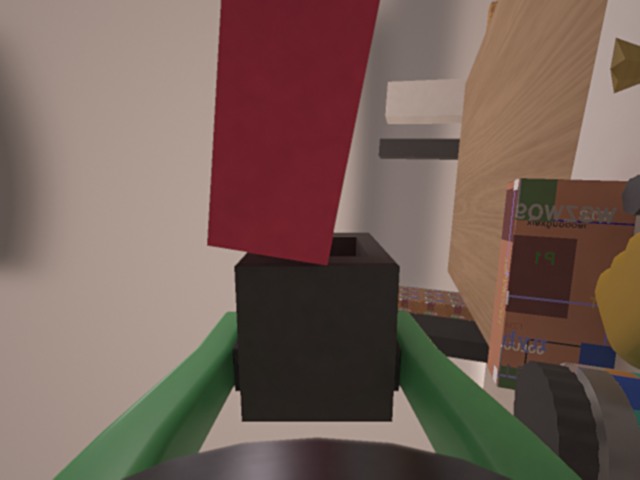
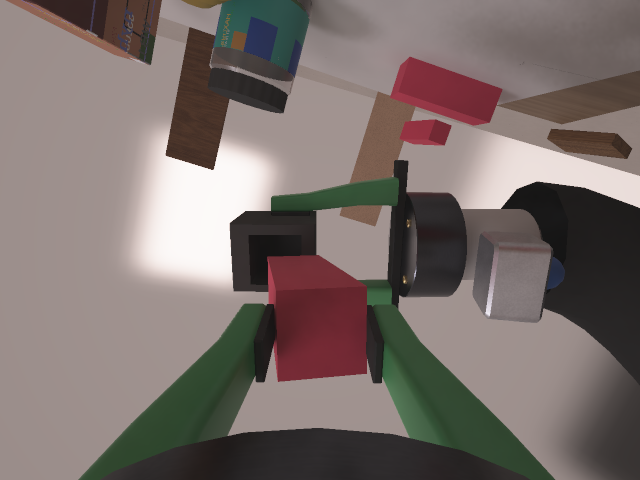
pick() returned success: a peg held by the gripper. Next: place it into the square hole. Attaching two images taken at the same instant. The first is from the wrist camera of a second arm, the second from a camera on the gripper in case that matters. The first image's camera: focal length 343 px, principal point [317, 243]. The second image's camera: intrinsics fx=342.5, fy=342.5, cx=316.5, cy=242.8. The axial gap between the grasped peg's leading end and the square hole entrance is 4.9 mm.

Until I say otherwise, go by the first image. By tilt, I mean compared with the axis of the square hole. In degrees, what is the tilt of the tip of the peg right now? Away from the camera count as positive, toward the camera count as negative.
+11°
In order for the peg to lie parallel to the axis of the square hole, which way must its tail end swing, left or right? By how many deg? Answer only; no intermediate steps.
Left, 9 deg
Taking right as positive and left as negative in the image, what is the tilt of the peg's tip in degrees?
-9°
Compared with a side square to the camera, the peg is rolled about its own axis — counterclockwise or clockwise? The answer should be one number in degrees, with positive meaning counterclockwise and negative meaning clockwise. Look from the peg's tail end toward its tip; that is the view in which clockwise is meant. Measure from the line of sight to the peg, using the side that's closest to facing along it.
-5
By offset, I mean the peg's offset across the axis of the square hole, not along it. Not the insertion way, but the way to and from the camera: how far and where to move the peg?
9.6 mm farther from the camera
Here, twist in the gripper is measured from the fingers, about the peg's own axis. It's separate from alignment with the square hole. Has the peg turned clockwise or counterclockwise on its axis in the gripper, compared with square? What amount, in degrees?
Counterclockwise, 1 deg
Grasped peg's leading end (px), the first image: [275, 234]
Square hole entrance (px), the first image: [314, 245]
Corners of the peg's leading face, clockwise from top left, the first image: [235, 211], [326, 226], [327, 265], [206, 245]
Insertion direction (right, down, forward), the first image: [0.00, 0.98, 0.19]
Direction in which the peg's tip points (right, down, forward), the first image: [-0.17, 0.92, 0.36]
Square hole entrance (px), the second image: [275, 260]
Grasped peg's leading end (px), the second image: [294, 281]
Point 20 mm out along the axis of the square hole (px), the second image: [270, 272]
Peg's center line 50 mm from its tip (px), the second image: [307, 305]
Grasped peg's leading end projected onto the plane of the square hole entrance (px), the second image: [294, 278]
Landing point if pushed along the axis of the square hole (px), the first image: [275, 253]
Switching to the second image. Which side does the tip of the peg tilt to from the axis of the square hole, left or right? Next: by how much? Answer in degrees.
Left, 7 deg
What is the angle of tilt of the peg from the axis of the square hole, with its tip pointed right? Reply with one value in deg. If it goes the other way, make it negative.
-7
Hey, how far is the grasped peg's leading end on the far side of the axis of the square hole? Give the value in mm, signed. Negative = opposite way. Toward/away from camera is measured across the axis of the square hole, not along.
6.6
